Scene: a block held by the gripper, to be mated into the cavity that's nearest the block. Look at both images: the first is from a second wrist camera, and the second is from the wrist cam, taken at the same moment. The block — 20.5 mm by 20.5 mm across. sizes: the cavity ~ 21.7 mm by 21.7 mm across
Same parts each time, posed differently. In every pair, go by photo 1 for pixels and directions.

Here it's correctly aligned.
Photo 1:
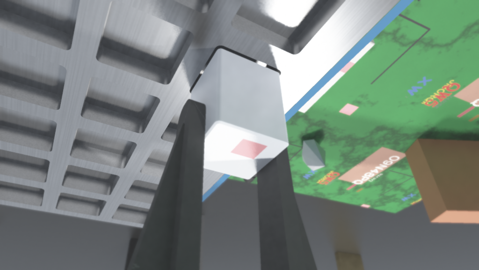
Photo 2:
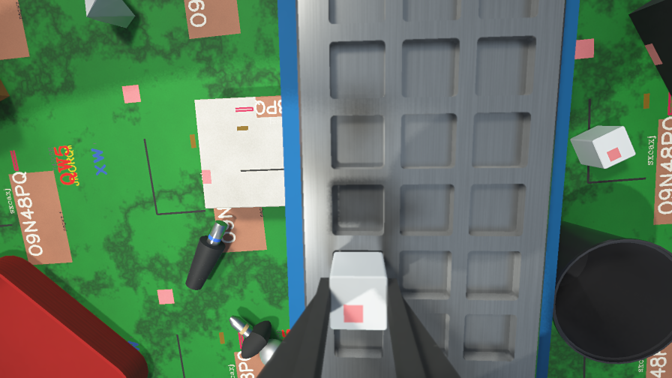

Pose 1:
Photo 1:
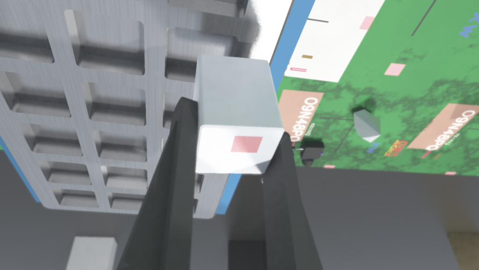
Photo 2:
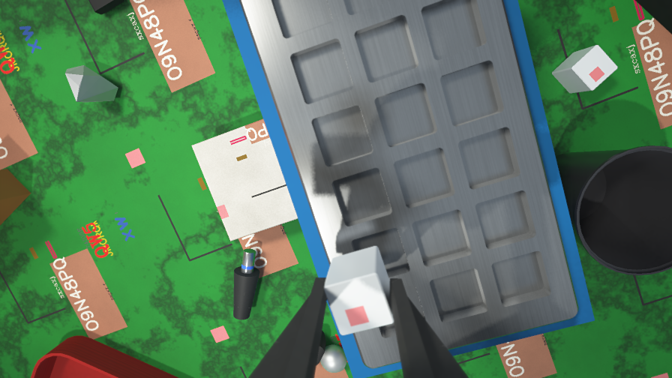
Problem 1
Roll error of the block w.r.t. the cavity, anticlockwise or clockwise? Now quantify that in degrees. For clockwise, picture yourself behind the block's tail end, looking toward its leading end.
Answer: Anticlockwise, 1°
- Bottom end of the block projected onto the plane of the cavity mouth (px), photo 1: (228, 60)
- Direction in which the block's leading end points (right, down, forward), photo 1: [-0.10, -0.79, 0.61]

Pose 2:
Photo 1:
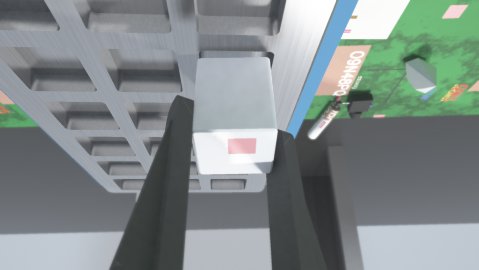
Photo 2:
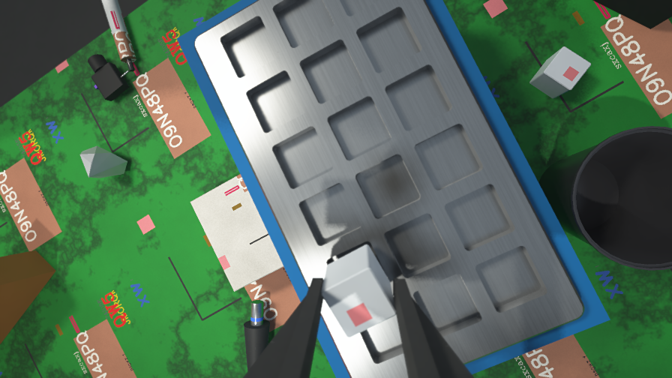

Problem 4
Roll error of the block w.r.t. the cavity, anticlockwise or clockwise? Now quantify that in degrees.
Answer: Anticlockwise, 3°
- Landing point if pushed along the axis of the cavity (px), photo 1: (233, 73)
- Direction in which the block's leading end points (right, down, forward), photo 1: [-0.02, -0.80, 0.60]

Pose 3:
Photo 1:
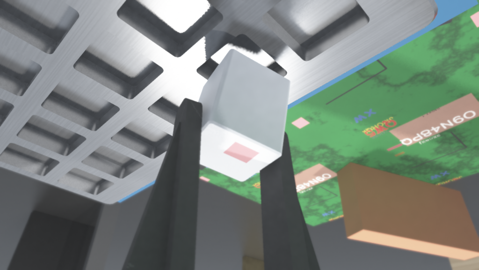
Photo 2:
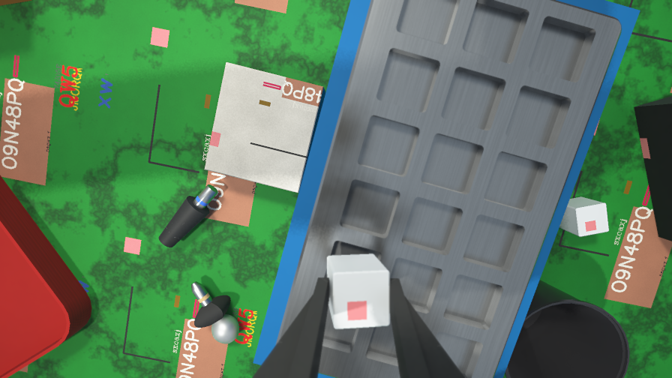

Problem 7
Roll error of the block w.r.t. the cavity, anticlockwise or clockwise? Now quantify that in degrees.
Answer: Anticlockwise, 16°
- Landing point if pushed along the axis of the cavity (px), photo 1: (245, 69)
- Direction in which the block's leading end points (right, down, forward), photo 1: [0.18, -0.80, 0.57]

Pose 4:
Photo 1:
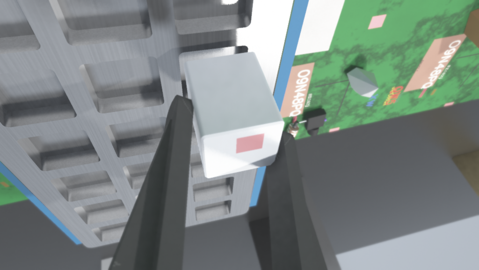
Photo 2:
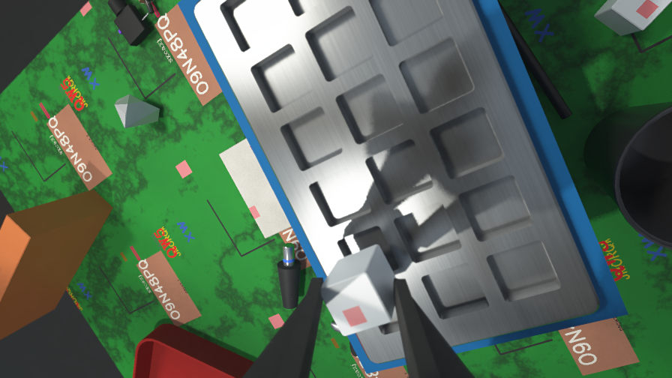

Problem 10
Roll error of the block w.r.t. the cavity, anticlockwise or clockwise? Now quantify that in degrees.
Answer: Anticlockwise, 2°
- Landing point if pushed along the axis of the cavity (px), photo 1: (214, 63)
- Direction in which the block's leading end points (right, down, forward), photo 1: [-0.25, -0.80, 0.55]
